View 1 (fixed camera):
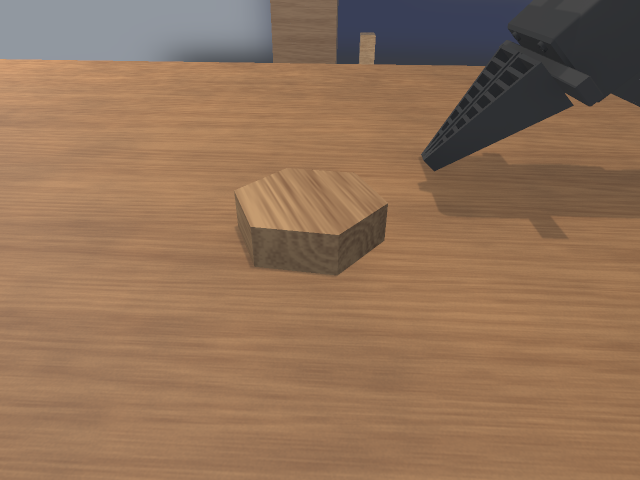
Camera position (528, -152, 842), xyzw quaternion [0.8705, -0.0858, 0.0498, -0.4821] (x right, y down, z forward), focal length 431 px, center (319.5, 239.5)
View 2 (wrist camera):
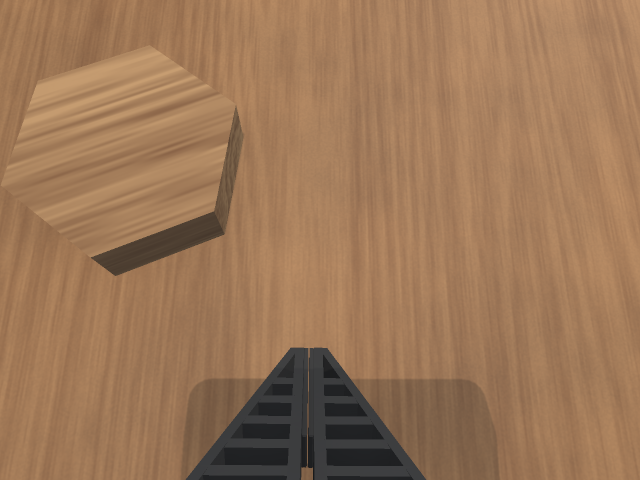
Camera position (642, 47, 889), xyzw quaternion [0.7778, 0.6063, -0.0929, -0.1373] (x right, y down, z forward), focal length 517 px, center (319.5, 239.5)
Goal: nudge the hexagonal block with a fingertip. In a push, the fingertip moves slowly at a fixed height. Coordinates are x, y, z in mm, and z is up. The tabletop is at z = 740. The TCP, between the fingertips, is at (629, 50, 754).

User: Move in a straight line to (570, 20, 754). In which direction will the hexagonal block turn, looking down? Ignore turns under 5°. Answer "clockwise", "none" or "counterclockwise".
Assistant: none

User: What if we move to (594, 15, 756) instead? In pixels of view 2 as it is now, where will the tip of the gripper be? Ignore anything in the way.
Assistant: (148, 265)
